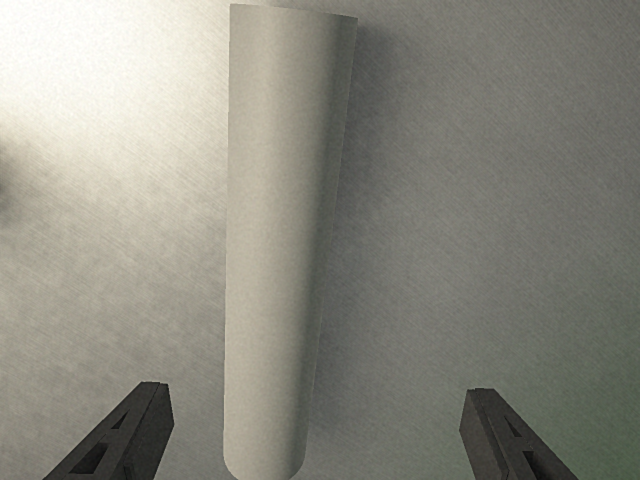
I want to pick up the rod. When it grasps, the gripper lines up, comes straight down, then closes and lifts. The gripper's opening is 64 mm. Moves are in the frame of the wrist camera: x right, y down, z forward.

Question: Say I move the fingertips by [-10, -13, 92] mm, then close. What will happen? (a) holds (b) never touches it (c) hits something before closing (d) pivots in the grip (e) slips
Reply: a

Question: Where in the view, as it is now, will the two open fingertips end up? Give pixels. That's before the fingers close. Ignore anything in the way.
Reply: [220, 294] and [371, 297]

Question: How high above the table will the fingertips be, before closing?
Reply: 17 mm
